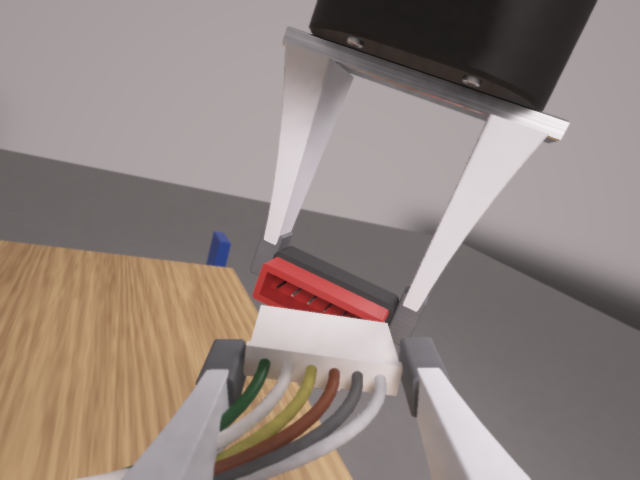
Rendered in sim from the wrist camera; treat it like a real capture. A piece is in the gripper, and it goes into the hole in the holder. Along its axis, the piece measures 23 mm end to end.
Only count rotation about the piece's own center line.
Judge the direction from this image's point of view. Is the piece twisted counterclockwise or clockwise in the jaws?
clockwise
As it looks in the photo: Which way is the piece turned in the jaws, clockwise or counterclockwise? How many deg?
clockwise, 10°
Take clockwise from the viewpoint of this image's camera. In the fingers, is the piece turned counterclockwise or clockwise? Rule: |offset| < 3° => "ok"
clockwise
